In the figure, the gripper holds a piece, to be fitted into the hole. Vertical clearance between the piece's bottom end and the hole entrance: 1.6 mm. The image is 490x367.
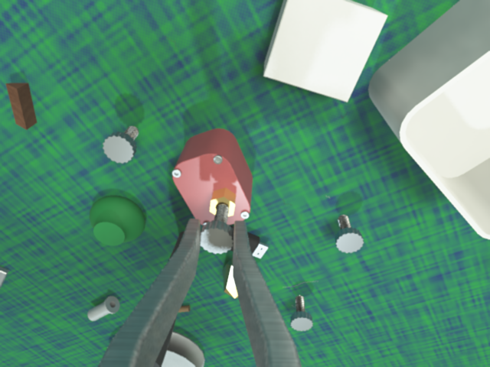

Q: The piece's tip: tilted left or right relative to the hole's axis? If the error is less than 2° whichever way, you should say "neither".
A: neither
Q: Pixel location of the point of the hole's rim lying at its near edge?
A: (223, 202)
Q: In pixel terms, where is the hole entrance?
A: (222, 207)
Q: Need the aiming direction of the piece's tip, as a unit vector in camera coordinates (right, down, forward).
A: [0.08, -0.57, 0.81]
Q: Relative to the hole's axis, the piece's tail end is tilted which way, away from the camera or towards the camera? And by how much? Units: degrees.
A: 1.8° away
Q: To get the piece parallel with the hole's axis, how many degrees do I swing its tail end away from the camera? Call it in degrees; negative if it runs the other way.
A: -1.8
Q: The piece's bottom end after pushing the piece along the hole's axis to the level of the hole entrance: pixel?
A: (223, 207)
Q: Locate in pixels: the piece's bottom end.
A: (223, 209)
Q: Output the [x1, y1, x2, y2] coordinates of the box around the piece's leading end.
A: [216, 204, 229, 213]
